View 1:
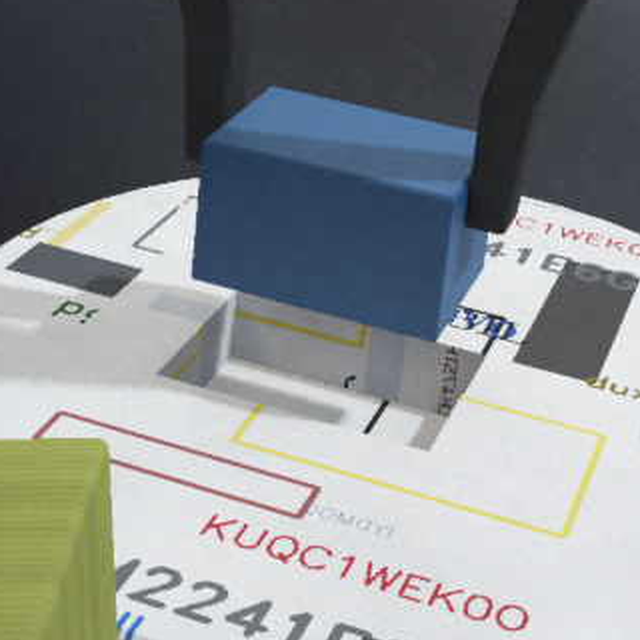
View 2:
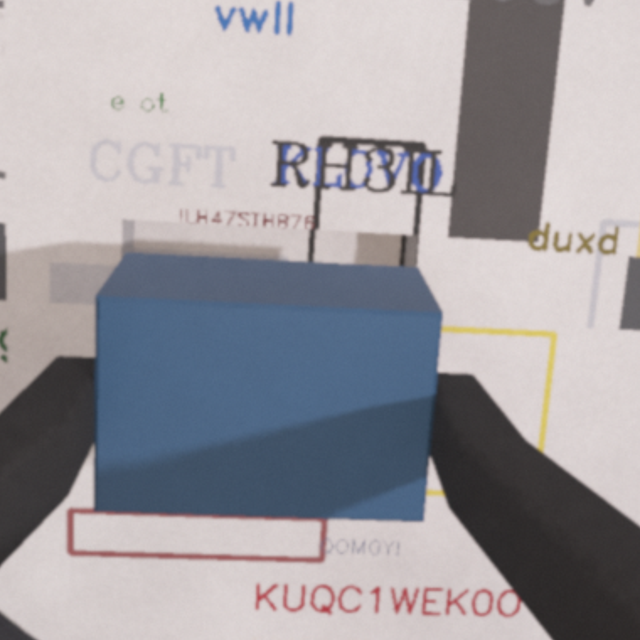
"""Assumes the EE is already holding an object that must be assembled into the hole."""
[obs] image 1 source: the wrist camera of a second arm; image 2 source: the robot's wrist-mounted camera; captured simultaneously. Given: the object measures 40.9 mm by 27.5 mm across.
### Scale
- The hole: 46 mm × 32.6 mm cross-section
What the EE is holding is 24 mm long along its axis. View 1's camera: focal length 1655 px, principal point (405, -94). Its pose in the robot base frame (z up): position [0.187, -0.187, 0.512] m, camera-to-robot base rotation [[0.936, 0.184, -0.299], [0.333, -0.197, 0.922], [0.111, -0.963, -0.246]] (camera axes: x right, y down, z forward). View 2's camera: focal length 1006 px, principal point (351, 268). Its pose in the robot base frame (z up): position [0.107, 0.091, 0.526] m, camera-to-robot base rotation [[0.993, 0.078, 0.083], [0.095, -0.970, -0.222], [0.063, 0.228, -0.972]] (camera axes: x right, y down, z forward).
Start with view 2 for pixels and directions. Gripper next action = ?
It's lined up and straight, so push it straight in.
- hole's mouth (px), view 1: (325, 364)
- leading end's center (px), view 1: (340, 275)
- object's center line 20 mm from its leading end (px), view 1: (353, 162)
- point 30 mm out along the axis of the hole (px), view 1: (344, 196)
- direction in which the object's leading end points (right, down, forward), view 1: [-0.11, 0.96, 0.25]
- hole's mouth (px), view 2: (266, 327)
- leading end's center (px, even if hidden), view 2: (269, 351)
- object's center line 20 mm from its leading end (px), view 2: (266, 402)
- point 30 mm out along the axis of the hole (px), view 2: (262, 393)
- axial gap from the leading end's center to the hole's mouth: 15.8 mm
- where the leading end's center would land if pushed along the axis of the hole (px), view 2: (270, 321)
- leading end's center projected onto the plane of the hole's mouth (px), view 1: (331, 362)

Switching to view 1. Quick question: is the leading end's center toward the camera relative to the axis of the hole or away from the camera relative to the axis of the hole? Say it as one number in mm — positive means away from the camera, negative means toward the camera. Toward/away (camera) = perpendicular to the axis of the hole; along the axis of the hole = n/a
+0.8

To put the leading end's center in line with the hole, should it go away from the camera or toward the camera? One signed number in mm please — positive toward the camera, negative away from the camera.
+0.8
